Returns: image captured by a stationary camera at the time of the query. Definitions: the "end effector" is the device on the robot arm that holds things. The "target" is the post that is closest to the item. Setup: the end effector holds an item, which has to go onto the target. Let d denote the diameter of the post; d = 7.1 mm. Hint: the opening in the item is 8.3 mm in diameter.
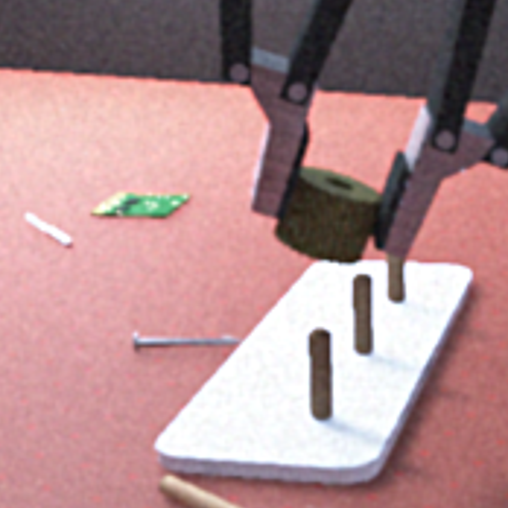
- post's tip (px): (319, 328)
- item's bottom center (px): (317, 246)
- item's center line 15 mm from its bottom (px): (334, 195)
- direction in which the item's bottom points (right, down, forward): [-0.32, 0.89, 0.31]
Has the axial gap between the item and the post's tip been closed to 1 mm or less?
no
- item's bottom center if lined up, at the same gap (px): (317, 251)
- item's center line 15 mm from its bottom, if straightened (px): (315, 192)
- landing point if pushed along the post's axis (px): (319, 322)
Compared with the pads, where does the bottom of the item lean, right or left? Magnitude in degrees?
0.0°
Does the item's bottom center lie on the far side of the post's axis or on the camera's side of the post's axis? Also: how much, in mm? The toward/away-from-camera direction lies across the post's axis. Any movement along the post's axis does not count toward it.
Unclear from this view: somewhere between 1 mm to the far side and 13 mm to the far side. A closer look or another angle would help.
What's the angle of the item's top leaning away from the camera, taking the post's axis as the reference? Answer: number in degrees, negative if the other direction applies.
-2.7
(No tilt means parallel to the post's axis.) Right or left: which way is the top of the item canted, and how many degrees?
Right, 19.5 degrees
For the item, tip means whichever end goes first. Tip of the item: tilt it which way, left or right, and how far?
19.5° to the right
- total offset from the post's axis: 5 mm
